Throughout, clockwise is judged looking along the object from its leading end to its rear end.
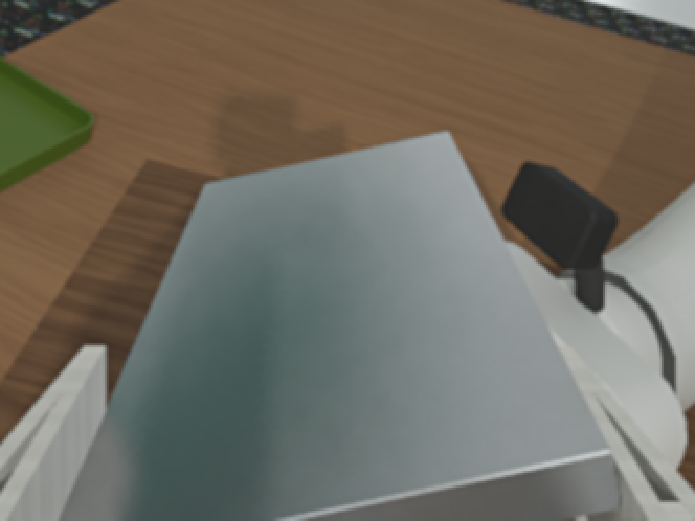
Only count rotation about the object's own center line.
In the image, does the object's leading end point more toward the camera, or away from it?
away

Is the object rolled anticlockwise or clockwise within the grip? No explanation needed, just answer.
clockwise
